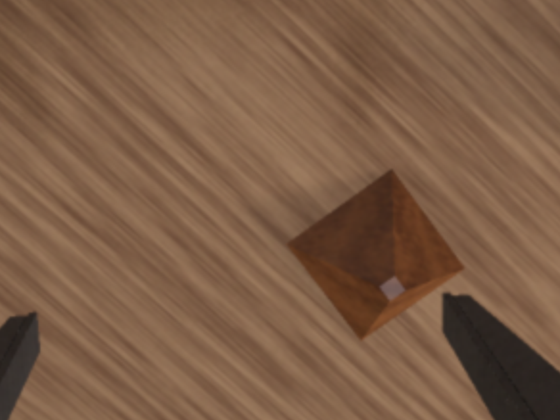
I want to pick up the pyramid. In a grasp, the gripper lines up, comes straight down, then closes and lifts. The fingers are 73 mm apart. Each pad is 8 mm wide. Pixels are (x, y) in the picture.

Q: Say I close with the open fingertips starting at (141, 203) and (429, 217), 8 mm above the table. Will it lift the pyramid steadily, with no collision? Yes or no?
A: No
